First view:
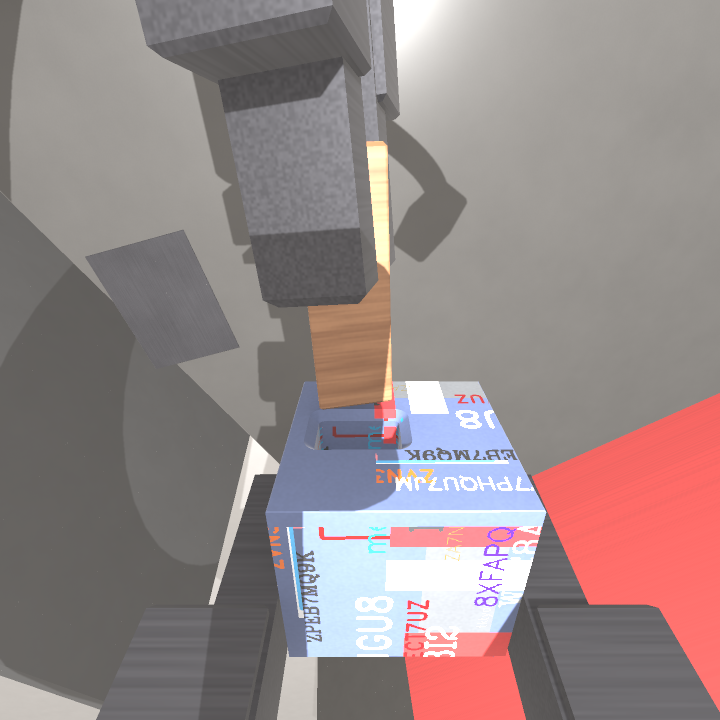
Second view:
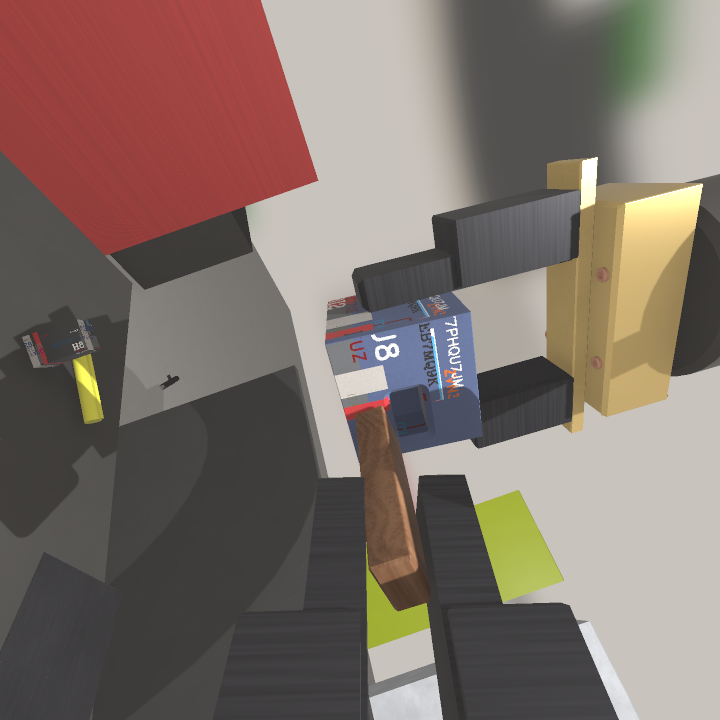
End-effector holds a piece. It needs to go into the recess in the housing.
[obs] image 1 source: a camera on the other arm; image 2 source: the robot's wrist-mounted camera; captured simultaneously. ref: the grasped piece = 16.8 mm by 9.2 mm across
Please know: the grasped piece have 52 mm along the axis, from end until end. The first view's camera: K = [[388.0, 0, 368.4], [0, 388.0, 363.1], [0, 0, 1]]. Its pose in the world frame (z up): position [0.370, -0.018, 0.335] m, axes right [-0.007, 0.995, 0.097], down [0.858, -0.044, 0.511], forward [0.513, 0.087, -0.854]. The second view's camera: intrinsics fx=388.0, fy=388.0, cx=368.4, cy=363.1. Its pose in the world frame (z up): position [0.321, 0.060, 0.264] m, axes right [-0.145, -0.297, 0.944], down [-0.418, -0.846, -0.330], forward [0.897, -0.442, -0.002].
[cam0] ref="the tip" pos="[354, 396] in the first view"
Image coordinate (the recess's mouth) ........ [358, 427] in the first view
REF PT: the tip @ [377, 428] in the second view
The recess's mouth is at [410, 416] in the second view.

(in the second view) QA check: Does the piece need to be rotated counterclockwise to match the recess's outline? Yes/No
No
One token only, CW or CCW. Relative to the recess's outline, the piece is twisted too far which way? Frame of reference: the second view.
CCW
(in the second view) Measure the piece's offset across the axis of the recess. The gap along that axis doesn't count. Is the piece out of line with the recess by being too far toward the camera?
No
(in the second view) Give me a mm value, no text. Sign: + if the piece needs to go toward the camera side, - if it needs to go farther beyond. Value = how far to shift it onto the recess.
1.2
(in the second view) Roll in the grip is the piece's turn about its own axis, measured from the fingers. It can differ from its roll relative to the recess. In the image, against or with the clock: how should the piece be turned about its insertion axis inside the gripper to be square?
with the clock
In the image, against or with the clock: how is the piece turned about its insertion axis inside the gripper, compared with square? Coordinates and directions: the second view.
against the clock
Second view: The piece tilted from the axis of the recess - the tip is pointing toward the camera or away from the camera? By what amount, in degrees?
Toward, 2°
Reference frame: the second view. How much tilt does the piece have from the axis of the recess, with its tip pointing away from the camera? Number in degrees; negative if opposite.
-2
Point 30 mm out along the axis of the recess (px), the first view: [356, 289]
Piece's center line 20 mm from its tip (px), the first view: [348, 317]
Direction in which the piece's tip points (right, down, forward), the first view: [0.04, 0.89, 0.45]
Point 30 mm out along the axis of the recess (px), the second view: [430, 482]
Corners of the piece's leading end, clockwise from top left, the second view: [357, 414], [380, 406], [396, 440], [374, 448]
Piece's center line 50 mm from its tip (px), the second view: [401, 576]
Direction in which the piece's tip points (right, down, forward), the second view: [-0.08, -0.48, 0.87]
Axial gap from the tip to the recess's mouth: 0.8 mm
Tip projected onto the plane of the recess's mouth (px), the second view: [377, 426]
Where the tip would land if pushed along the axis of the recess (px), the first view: [354, 399]
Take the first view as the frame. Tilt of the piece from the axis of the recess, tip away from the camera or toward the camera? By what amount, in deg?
0°
